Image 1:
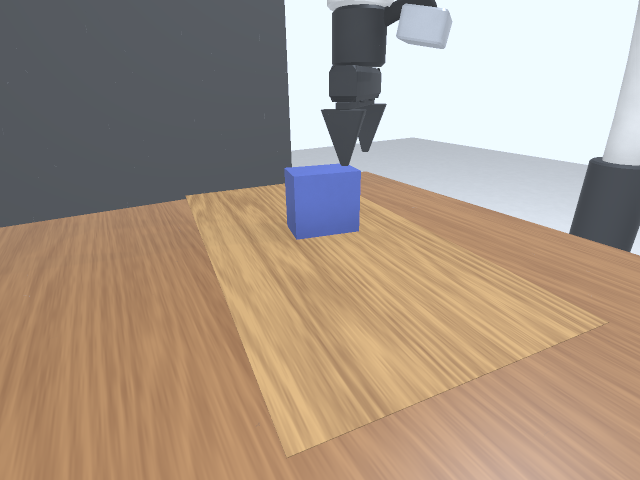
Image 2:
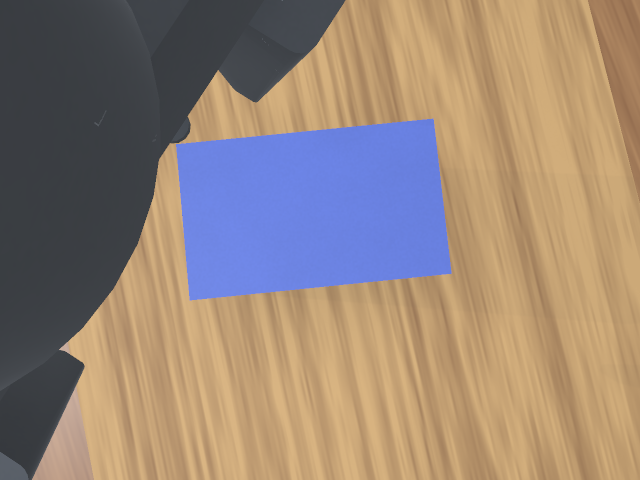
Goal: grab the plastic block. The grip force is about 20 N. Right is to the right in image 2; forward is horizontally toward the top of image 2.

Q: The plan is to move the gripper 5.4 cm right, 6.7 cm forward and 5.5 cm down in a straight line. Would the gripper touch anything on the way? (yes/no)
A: yes
